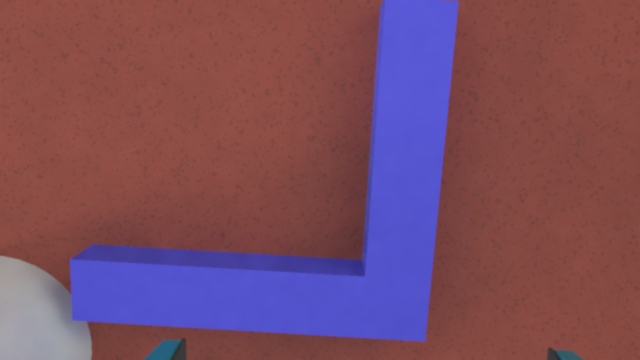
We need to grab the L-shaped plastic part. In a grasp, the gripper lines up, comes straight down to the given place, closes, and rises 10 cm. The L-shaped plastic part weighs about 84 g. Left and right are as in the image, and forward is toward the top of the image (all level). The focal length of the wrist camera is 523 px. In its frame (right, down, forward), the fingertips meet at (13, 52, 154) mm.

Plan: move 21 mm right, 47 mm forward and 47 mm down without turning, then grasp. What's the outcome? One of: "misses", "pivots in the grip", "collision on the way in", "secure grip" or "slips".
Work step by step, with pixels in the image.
Open fingertips: (271, 168) and (561, 174)
Their height above the table: 5 mm
Way in: clear.
The fingers overlap it by 13 mm from their tips.
Width at the pads: 23 mm
Once gripped, the pads press on it head-on.
Weight: about 84 g
Center of mass: (315, 230), 39 mm horizontally from the middle of where it's gripped
The pads can hold that.
Answer: secure grip
